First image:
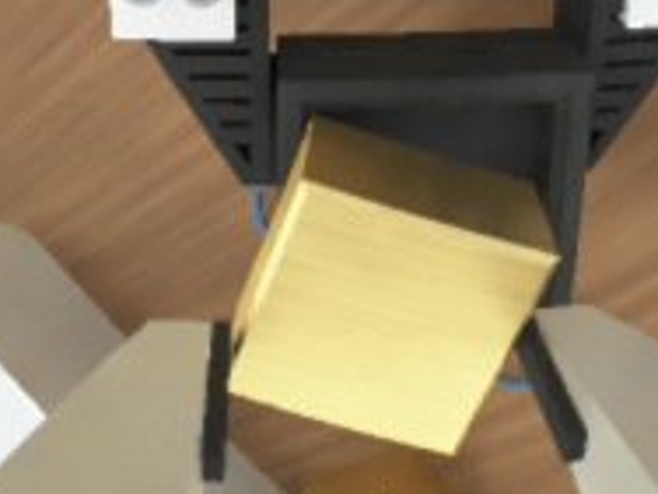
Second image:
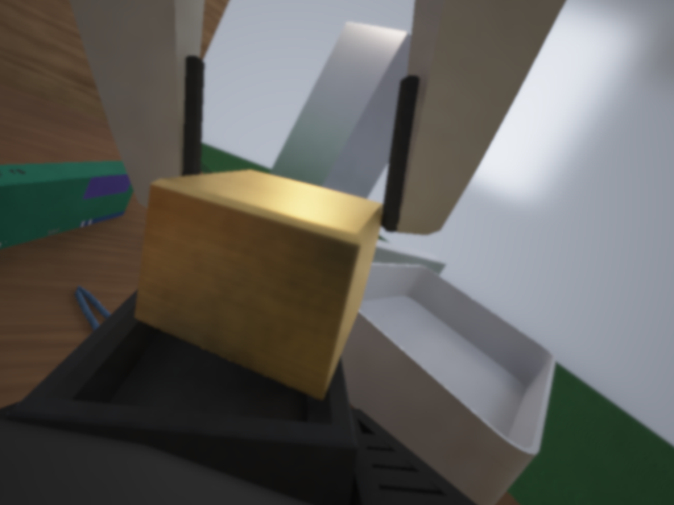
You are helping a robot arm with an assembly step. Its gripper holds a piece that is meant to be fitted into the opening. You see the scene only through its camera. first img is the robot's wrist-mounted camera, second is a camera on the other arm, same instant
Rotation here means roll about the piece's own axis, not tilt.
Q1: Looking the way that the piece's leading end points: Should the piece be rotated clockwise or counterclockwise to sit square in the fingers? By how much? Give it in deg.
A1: 19° counterclockwise
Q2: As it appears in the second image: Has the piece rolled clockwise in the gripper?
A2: Yes
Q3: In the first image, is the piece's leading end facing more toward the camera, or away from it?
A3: Away
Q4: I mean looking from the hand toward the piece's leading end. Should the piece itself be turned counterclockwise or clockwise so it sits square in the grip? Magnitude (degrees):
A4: 19° counterclockwise
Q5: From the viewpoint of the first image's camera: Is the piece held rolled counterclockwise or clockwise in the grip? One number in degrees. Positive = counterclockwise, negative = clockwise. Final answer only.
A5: -19
